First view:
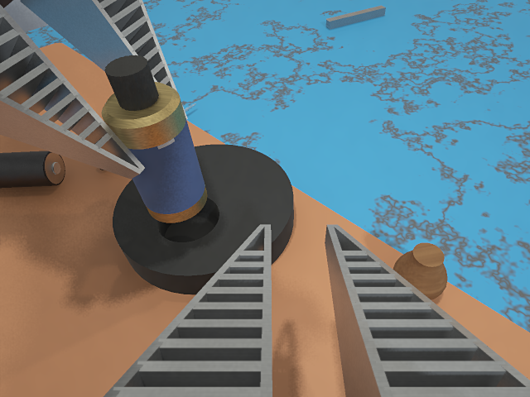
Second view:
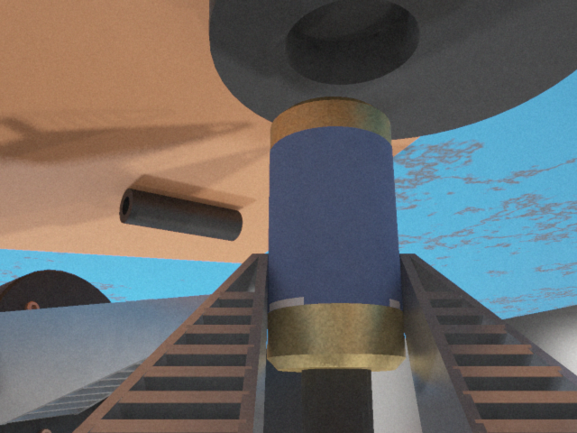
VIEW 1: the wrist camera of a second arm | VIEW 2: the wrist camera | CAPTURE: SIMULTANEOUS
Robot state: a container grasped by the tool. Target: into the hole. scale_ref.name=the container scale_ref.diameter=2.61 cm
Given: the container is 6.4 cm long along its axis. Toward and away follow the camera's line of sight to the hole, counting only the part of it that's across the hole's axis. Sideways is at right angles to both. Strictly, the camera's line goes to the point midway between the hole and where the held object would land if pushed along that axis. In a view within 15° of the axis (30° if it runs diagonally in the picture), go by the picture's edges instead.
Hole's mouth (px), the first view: [188, 217]
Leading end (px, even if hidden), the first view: [178, 202]
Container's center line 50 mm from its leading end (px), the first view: [141, 104]
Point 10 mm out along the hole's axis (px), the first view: [183, 203]
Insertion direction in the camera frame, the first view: [0.06, 0.69, 0.72]
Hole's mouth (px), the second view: [351, 46]
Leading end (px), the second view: [329, 123]
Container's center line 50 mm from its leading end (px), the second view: [335, 359]
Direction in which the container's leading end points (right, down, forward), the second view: [0.00, -0.95, 0.32]
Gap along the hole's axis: 17.5 mm
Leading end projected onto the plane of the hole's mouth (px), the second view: [324, 55]
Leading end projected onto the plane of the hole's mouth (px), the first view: [187, 227]
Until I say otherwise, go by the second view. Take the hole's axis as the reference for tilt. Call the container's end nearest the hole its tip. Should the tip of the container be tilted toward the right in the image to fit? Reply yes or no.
no
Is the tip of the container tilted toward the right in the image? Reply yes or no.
yes
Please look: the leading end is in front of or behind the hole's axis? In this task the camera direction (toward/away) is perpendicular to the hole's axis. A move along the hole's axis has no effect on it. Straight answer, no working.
Behind
